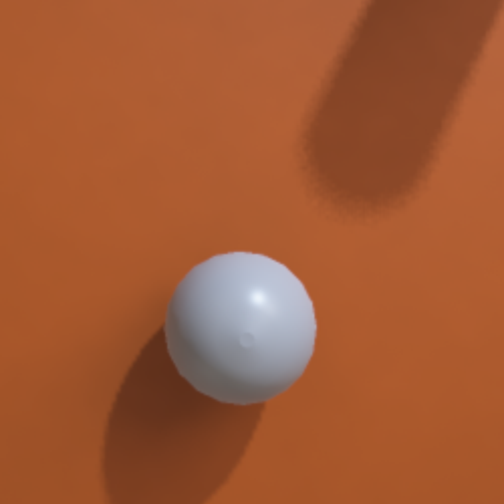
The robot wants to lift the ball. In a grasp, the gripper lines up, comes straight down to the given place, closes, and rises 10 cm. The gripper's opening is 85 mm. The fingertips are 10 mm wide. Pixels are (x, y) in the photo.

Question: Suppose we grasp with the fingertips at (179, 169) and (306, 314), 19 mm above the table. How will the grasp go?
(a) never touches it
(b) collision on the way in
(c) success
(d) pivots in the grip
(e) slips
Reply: b
